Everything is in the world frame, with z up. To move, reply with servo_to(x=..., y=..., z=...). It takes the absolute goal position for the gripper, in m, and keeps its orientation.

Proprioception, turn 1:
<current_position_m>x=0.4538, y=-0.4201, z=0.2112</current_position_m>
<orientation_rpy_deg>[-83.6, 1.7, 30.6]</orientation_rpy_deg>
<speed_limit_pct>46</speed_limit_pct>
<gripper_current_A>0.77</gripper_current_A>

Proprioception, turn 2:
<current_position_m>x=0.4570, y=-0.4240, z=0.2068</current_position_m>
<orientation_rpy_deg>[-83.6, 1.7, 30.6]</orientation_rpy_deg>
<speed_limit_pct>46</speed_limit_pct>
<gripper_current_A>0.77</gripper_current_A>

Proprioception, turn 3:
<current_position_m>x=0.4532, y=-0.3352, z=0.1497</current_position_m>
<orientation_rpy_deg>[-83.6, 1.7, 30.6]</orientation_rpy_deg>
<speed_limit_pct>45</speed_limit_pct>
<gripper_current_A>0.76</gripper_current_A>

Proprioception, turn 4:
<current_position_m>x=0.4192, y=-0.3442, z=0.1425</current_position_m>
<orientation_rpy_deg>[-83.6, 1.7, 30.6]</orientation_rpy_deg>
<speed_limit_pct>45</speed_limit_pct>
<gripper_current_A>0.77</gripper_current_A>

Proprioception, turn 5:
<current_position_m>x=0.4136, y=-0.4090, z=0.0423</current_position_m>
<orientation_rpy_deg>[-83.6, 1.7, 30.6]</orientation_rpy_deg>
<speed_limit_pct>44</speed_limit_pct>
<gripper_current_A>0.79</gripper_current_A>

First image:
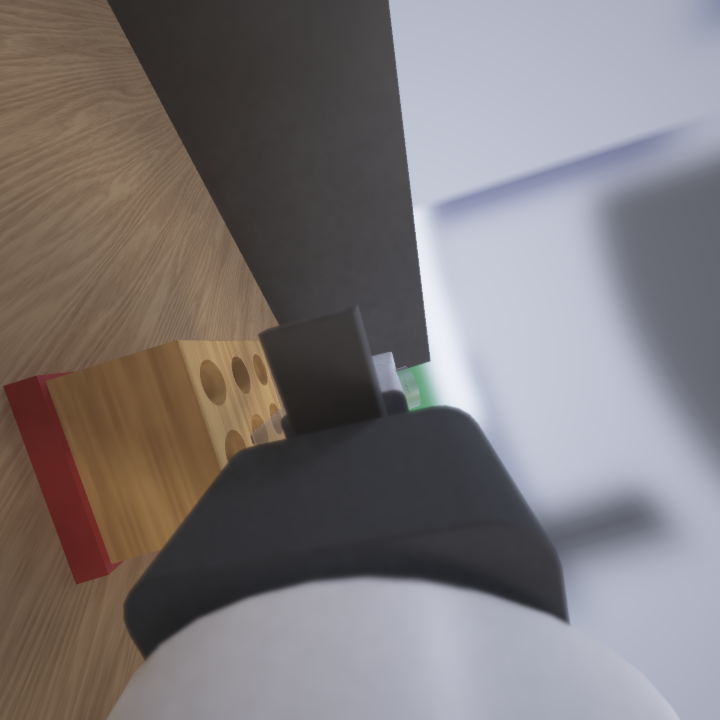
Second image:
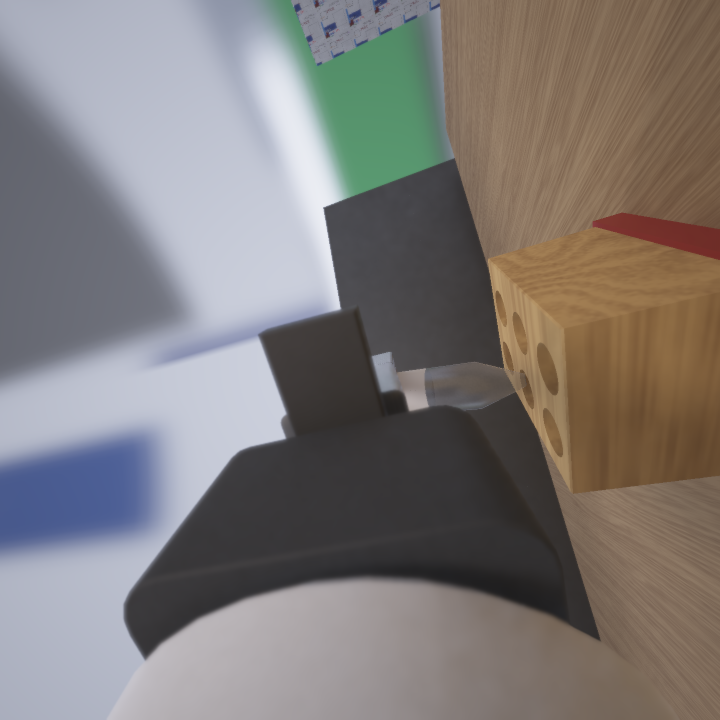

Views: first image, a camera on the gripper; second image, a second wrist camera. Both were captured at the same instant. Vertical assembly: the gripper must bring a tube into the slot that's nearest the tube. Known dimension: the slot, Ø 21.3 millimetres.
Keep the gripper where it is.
servo_to(x=0.4136, y=-0.4090, z=0.0423)
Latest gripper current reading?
0.79 A
